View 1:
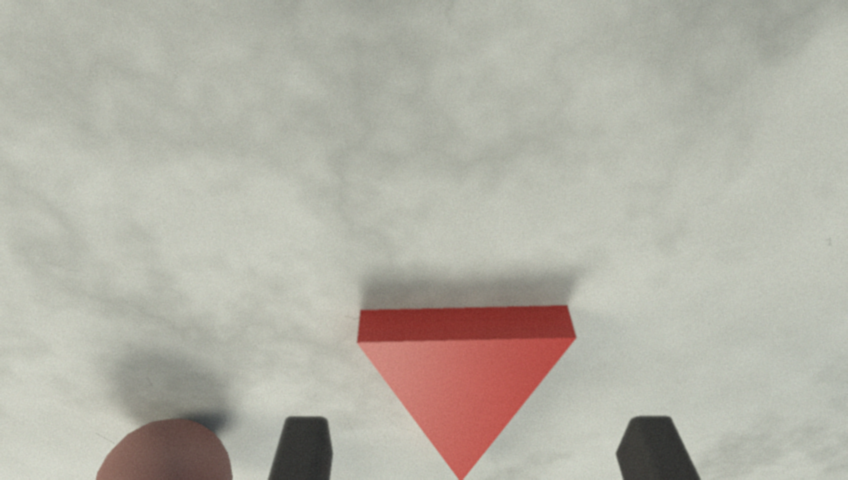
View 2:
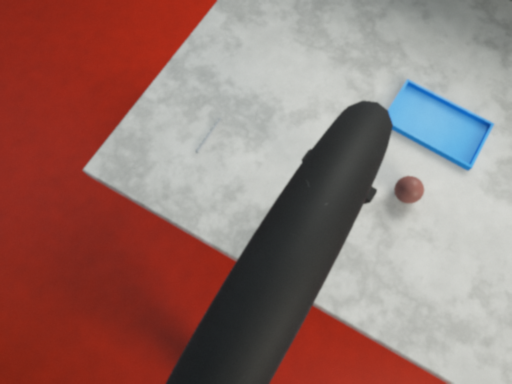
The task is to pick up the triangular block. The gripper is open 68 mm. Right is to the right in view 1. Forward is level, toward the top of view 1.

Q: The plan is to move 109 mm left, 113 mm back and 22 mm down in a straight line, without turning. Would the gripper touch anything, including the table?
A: Yes
